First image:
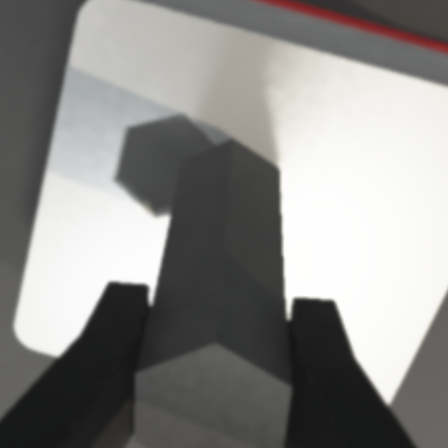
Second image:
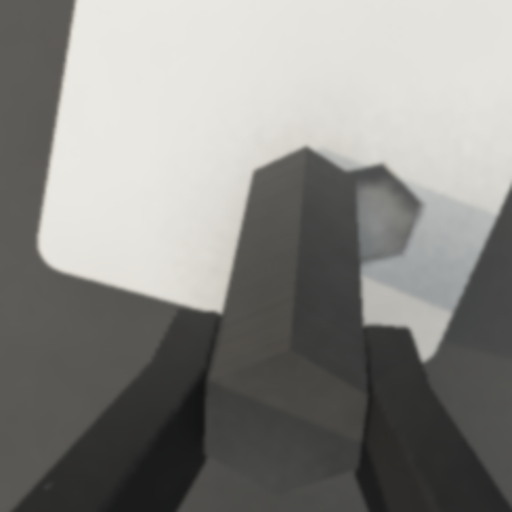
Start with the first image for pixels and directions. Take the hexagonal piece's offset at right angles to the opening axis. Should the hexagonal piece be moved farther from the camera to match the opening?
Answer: No
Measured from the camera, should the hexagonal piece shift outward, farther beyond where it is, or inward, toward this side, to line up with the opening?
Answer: Inward
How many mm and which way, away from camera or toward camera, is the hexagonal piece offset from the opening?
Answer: 3 mm away from the camera.
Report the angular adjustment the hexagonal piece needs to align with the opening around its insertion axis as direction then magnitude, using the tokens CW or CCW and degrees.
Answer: CW 12
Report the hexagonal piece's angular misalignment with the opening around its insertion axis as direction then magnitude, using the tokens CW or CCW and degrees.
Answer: CCW 12
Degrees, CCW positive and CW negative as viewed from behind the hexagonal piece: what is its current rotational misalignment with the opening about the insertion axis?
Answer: 12°
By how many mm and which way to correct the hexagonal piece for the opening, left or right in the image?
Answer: 17 mm left
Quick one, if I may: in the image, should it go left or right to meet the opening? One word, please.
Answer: left
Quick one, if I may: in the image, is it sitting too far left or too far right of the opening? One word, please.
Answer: right
